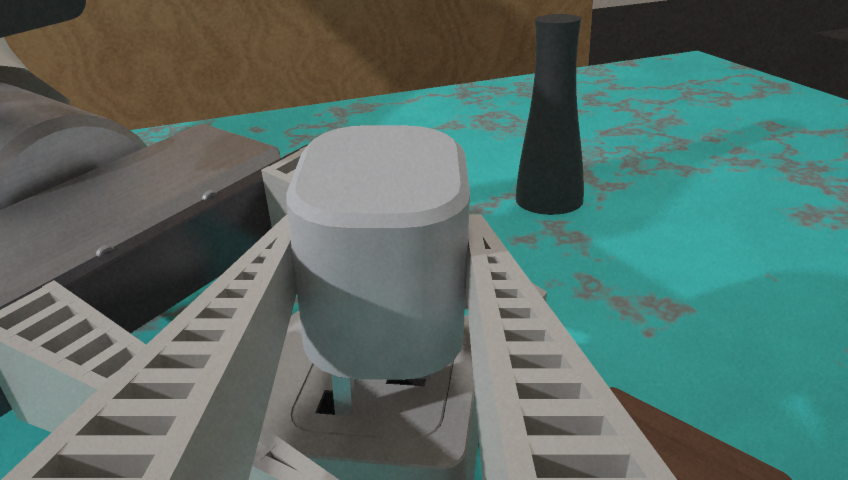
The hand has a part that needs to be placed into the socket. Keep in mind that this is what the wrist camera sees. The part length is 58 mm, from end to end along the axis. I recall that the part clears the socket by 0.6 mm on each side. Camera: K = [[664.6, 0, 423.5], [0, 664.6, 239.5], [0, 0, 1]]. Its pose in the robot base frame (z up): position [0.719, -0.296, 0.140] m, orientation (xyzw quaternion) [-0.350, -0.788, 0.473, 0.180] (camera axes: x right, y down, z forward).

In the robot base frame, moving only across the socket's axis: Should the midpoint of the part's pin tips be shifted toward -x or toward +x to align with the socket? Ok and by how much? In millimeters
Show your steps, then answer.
Move to the right ≈ -2.3 mm, along [-0.77, 0.63, 0.00]
Move away from the viewer ≈ 4.4 mm, along [-0.63, -0.77, 0.00]
x: -2.3 × -0.77 + 4.4 × -0.63 = -1.0 mm
Final answer: -x, 1.0 mm
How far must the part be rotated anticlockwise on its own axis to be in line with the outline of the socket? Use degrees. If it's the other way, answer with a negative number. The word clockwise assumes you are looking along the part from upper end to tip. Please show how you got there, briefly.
Across its tip, its midline runs from (341, 374) to (433, 374)
Matched to the socket, that would run from (343, 369) to (433, 379)
So it's rolled about 9° anticlockwise
Final answer: -9
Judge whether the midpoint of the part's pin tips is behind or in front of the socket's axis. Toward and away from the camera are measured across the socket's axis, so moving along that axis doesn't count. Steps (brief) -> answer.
Tip at (387, 374), socket at (378, 375)
Gap along the axis ≈ 3.5 mm
Pushed straight in, it lands at (388, 385)
Its miss has a component of 11.4 px toward the viewer
Scale that way ≈ 2.6 px/mm
Offset = 11.4 / 2.6 = 4.4 mm
Final answer: in front
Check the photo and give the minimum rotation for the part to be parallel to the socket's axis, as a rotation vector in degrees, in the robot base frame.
[4, 0, 0]
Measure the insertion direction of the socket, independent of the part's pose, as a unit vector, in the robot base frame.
[0.00, 0.00, -1.00]
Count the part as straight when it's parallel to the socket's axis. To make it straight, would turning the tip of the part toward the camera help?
Yes
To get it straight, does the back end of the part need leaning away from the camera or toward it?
Away from the camera
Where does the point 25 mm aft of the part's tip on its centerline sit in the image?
(385, 294)
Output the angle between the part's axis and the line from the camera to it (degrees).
47 deg
